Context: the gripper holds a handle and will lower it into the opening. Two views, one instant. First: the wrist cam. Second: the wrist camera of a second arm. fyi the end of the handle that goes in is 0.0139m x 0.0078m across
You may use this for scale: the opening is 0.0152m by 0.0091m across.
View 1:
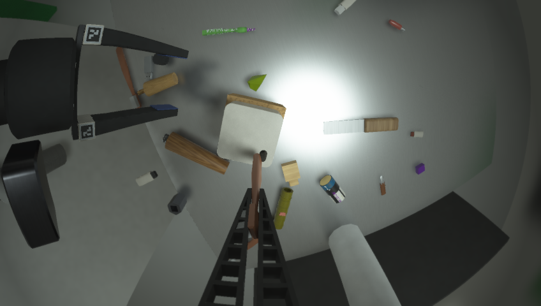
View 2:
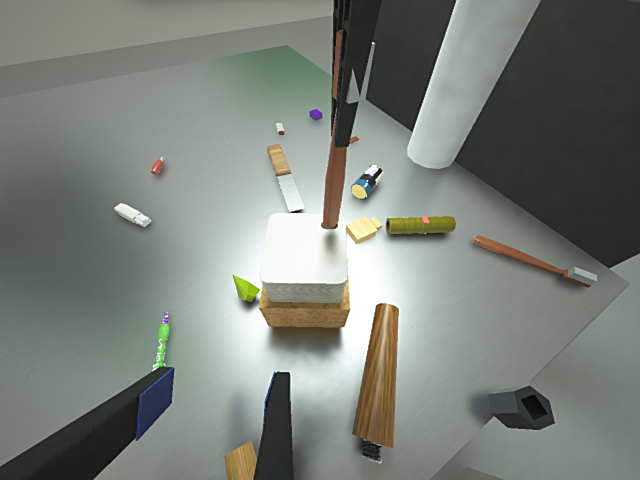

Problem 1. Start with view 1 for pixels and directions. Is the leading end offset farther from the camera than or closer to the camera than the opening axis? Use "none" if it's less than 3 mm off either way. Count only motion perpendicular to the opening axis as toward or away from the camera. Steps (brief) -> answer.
View 1: leading end at (257, 157), opening at (262, 156)
View 2: leading end at (330, 224), opening at (329, 225)
Let g be the gap along the axis, d the offset away from view 1's camera, and s the offset to the right in view 1
s ≈ -5.9 mm
In view 1 it looks 1.5 mm out along the axis: 0.34 g + 0.94 d + 0.03 s = 1.5
In view 2 it looks 0.3 mm out along the axis: 0.63 g + 0.22 d + 0.74 s = 0.3
Solving: g = 7.8 mm, d = -1.0 mm
=> none
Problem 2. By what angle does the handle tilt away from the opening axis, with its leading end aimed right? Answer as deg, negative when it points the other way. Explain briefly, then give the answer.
Leading end at (257, 157)
50 mm back along its center line: (256, 177)
If it were straight, that would be at (256, 176)
The difference has a component of 0.5 px left
At about 1.1 px/mm, that's 0.5 / 1.1 = 0.5 mm
Its rear end leans asin(0.5 / 50) = 1° that way, so its leading end points right
=> 1
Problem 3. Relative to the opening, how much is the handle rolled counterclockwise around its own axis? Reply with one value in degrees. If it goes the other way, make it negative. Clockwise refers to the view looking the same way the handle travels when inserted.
28
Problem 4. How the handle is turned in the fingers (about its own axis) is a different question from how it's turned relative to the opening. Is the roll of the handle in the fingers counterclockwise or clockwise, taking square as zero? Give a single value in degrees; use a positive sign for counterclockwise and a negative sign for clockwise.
17
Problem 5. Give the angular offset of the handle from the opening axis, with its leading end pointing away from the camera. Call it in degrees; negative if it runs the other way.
-1
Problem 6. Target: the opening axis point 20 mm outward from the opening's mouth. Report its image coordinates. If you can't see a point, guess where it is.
(263, 162)
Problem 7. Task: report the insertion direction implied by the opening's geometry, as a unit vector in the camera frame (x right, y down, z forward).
[-0.01, -0.34, 0.94]
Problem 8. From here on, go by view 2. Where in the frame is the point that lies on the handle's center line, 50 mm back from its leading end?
(335, 176)
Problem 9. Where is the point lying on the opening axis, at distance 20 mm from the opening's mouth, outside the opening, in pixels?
(330, 209)
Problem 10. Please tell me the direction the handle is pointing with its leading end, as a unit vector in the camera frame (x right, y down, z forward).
[-0.03, 0.58, 0.82]
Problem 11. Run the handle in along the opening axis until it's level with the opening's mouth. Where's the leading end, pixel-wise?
(329, 230)
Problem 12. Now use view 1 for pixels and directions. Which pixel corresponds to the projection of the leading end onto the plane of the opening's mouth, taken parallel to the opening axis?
(257, 155)
